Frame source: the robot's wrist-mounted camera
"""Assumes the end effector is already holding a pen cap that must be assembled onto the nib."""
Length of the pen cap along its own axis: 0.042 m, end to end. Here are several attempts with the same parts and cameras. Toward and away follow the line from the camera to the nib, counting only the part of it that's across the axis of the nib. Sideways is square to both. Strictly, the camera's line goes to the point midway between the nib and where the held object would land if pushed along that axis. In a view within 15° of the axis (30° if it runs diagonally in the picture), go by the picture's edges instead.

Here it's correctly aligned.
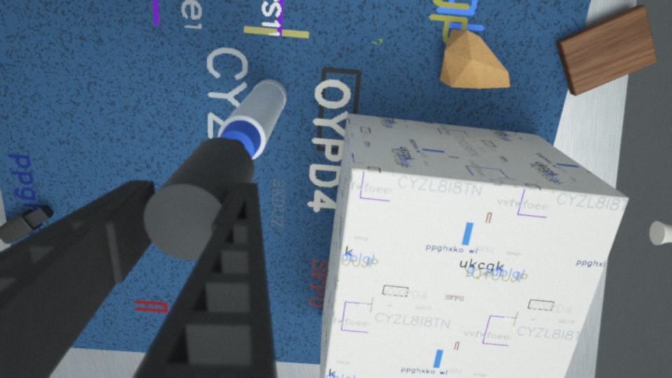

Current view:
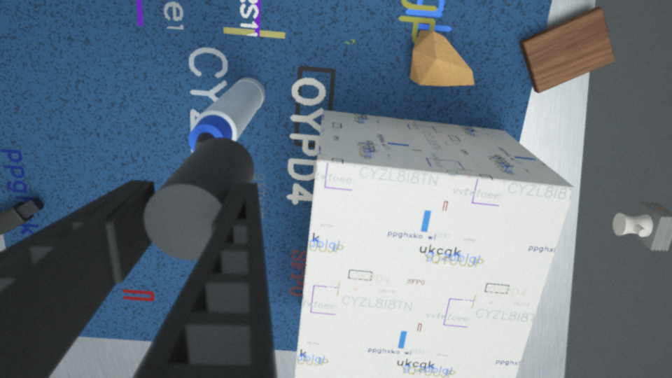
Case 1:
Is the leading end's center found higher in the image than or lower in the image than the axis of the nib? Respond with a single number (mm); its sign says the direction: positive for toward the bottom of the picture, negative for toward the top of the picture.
-1
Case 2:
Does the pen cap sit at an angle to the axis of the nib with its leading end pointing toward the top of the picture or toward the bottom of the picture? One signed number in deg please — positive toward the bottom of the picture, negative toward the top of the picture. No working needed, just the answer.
0.0
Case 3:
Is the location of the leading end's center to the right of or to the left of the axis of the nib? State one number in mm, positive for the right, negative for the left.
14
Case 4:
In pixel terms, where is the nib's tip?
(200, 148)
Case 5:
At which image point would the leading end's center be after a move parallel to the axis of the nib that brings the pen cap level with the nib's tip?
(237, 144)

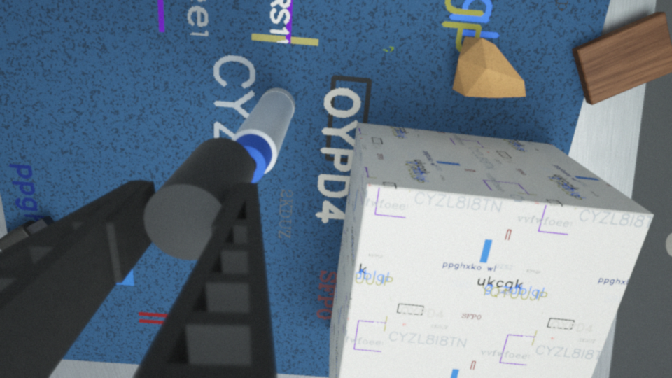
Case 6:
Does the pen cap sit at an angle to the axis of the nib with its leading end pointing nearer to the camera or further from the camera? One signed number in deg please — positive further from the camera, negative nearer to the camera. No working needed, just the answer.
0.0
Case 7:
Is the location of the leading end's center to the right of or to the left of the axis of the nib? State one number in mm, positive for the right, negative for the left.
-6
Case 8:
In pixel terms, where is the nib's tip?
(241, 173)
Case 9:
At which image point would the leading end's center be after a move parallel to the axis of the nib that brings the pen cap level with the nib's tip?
(224, 165)

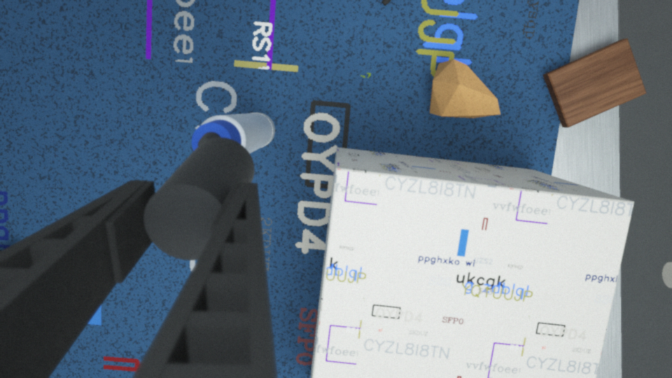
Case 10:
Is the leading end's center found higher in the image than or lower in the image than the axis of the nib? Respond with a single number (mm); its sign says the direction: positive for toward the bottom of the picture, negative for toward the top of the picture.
7
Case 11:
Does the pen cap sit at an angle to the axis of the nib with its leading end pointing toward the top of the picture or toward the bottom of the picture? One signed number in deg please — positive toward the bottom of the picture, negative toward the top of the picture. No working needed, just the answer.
-12.1
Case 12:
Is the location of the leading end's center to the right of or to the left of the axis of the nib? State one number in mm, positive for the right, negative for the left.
6
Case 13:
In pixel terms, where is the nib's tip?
(204, 144)
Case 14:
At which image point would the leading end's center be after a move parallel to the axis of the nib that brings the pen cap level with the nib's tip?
(224, 166)

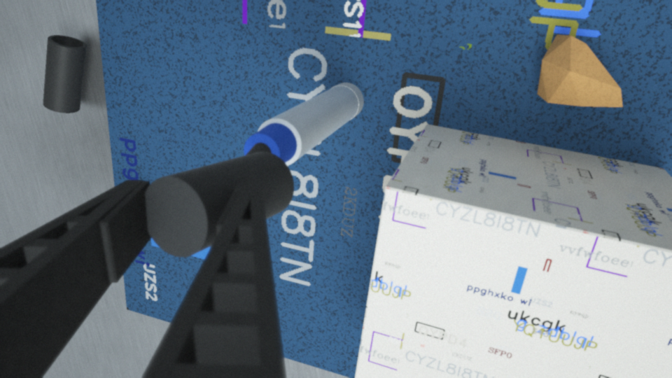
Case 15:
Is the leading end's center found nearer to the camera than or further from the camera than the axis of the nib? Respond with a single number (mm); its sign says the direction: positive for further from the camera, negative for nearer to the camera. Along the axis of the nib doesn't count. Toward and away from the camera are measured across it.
-4
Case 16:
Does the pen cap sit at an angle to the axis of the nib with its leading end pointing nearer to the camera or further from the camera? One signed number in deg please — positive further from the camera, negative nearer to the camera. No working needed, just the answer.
-1.3
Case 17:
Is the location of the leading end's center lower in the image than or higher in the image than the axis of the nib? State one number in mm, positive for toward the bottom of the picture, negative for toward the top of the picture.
9
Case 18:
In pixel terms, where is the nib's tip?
(249, 160)
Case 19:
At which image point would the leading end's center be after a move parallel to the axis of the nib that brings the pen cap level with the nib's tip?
(273, 177)
